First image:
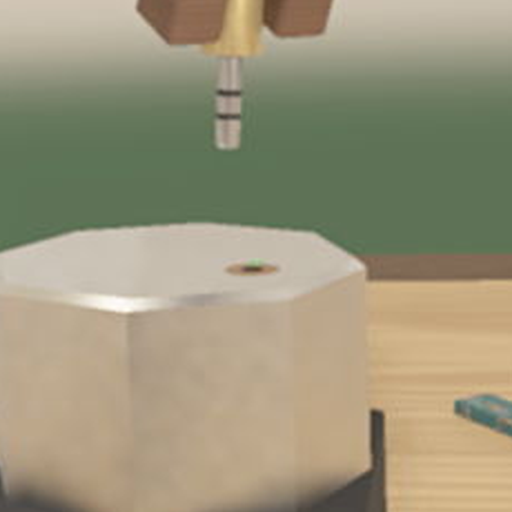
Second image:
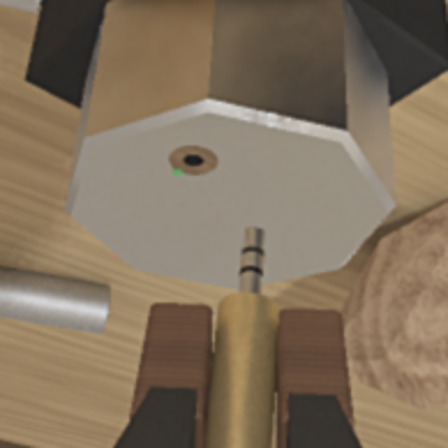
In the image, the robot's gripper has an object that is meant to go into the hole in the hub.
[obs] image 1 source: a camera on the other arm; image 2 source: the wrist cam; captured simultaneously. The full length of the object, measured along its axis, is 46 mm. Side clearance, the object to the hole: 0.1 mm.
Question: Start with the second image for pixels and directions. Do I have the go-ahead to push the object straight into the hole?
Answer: No. Tilt the object's back end 2° right and 4° to the far side, pivoting on its tip. Move the object 11 mm left and 13 mm to the far side. Then push it straight in.
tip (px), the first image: (227, 146)
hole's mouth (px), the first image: (252, 269)
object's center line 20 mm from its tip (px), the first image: (232, 11)
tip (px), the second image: (254, 230)
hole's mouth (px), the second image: (193, 160)
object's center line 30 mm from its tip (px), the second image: (240, 412)
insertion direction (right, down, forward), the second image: [0.05, -0.84, 0.55]
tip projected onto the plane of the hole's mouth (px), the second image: (258, 118)
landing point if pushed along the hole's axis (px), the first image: (232, 293)
